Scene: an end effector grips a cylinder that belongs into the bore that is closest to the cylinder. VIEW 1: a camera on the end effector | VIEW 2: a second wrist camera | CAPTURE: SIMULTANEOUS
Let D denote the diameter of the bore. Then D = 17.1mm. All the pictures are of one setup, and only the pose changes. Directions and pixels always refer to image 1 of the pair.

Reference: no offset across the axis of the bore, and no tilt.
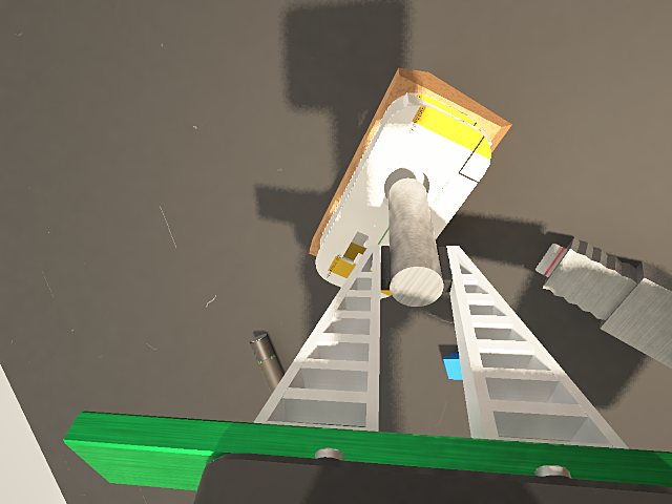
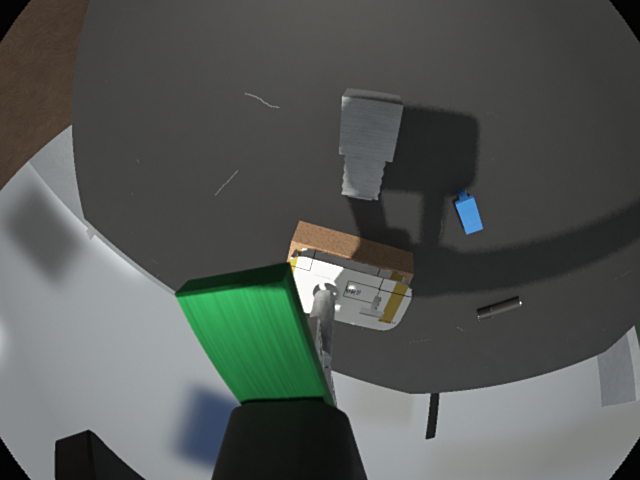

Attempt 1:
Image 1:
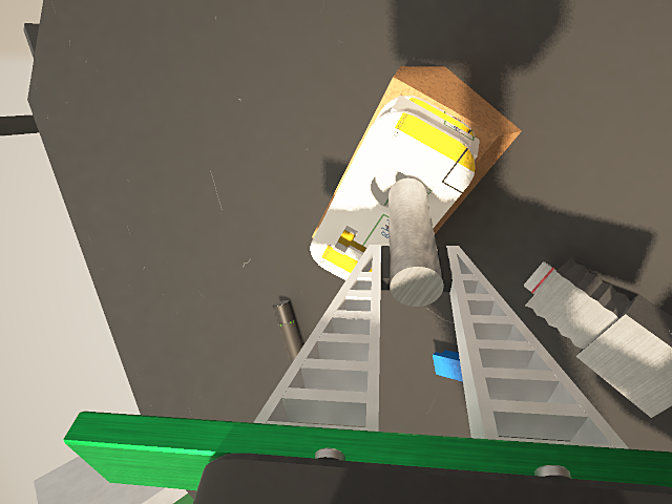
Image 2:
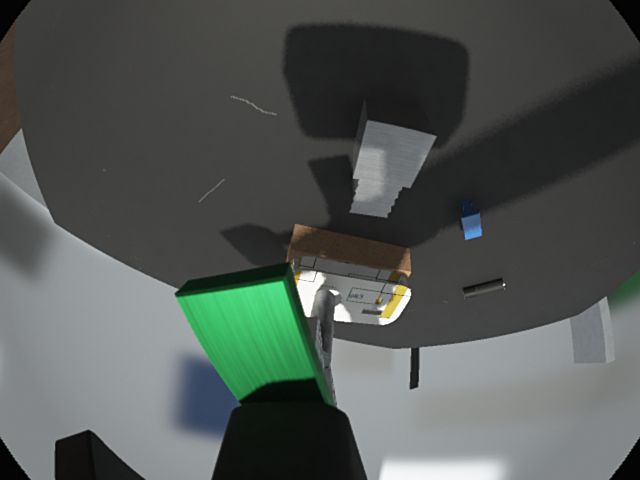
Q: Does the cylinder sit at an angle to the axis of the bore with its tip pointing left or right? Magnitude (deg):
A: 11° left

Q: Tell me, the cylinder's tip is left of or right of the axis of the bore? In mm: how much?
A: 6.0 mm right

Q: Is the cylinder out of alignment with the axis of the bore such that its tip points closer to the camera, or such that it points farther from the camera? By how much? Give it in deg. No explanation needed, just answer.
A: 8° farther

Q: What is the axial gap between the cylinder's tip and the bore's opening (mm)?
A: 4.5
